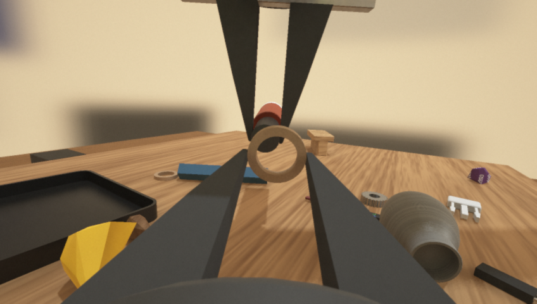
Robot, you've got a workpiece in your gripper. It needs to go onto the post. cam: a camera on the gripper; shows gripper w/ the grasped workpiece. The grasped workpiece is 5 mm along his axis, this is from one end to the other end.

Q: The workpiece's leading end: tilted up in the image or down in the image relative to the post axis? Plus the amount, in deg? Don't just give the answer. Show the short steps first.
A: Leading end at (276, 153)
10 mm back along its center line: (276, 160)
If it were straight, that would be at (276, 159)
The difference has a component of 0.9 px down in the image
At about 1.99 px/mm, that's 0.9 / 1.99 = 0.5 mm
Its rear end leans asin(0.5 / 10) = 3° that way, so its leading end points up in the image
Final answer: up, 3 degrees

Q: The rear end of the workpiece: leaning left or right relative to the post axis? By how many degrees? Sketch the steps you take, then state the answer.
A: Leading end at (276, 153)
10 mm back along its center line: (276, 160)
If it were straight, that would be at (276, 159)
The difference has a component of 0.3 px left
At about 2.1 px/mm, that's 0.3 / 2.1 = 0.1 mm
Its rear end leans asin(0.1 / 10) = 1° that way, so its leading end points right
Final answer: left, 1 degree

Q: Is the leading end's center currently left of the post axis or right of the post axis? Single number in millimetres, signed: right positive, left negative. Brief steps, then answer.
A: Leading end at (276, 153), post at (265, 138)
Gap along the axis ≈ 39.5 mm
Pushed straight on, it lands at (277, 135)
Its miss has a component of 12.8 px right
Scale that way ≈ 1.49 px/mm
Offset = 12.8 / 1.49 = 8.6 mm
Final answer: 8.6

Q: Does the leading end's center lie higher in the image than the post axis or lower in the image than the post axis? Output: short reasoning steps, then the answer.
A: Leading end at (276, 153), post at (265, 138)
Gap along the axis ≈ 39.5 mm
Pushed straight on, it lands at (277, 135)
Its miss has a component of 3.1 px up in the image
Scale that way ≈ 1.45 px/mm
Offset = 3.1 / 1.45 = 2.1 mm
Final answer: higher
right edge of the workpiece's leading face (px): (305, 153)
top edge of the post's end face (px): (265, 124)
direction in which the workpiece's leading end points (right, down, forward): [0.06, -0.33, 0.94]
